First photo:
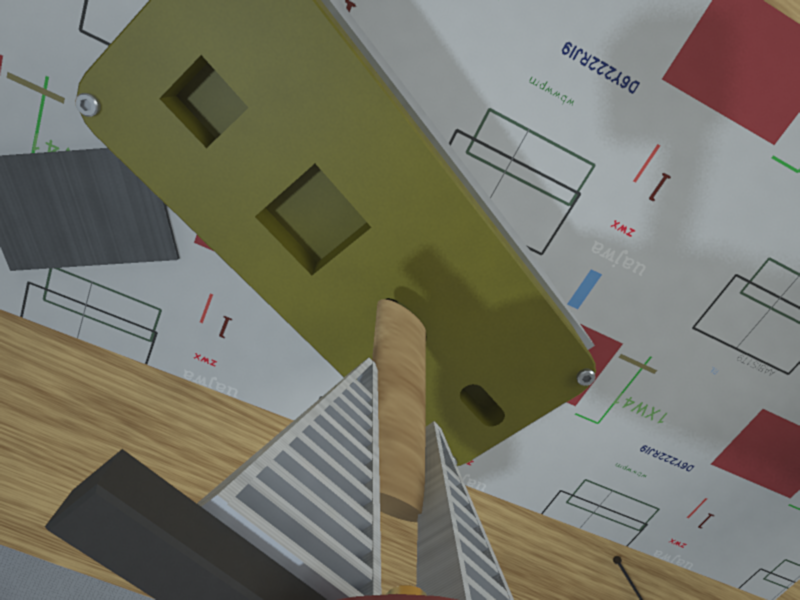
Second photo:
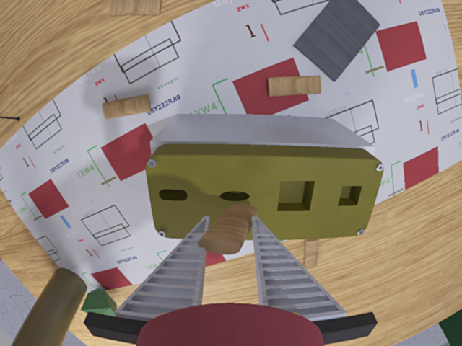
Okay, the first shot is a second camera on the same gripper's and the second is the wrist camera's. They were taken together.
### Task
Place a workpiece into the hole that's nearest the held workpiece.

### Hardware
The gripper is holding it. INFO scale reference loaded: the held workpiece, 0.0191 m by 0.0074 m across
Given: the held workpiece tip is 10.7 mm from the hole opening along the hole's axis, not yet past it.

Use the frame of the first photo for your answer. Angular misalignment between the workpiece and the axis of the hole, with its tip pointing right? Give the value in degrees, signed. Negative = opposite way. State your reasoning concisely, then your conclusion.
Tip at [402, 318]
50 mm back along its center line: [394, 491]
If it were straight, that would be at [403, 435]
The difference has a component of 10.4 px left
At about 4.89 px/mm, that's 10.4 / 4.89 = 2.1 mm
Its tail end leans asin(2.1 / 50) = 2° that way, so its tip points right
=> 2

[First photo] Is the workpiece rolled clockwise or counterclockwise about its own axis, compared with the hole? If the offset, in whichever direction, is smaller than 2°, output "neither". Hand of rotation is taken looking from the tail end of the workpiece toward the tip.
neither

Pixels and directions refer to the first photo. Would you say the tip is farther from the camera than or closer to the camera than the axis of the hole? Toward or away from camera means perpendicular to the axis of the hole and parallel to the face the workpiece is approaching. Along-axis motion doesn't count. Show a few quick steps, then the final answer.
The first photo: tip at [402, 318], hole at [404, 321]
The second photo: tip at [243, 209], hole at [234, 196]
Let g be the gap along the axis, d the offset away from the first photo's camera, and s the offset to the right in the first photo
s ≈ -0.8 mm
In the first photo it looks -0.7 mm out along the axis: 0.46 g + 0.89 d = -0.7
In the second photo it looks 8.5 mm out along the axis: 0.5 g - 0.57 d + 0.65 s = 8.5
Solving: g = 10.8 mm, d = -6.4 mm
=> Closer

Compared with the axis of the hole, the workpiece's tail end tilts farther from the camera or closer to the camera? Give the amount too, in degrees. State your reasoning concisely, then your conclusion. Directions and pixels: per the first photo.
If it were straight, the workpiece would be seen about 27° from end-on
It's seen about 48° from end-on
Its tail end leans 48 - 27 = 21° farther from the camera, so its tip points closer to the camera
=> 21° farther
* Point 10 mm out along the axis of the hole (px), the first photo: [405, 337]
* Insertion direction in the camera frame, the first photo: [0.00, -0.42, 0.91]
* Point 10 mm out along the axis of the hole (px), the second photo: [234, 204]
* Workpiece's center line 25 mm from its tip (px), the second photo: [234, 223]
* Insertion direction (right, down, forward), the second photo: [0.00, -0.42, 0.91]
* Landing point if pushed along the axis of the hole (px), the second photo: [242, 200]
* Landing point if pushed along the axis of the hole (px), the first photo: [402, 302]

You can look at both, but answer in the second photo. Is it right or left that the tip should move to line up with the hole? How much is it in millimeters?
5.1 mm left

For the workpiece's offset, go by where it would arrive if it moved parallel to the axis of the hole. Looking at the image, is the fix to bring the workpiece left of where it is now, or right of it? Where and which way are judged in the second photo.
The fix is to bring it left.
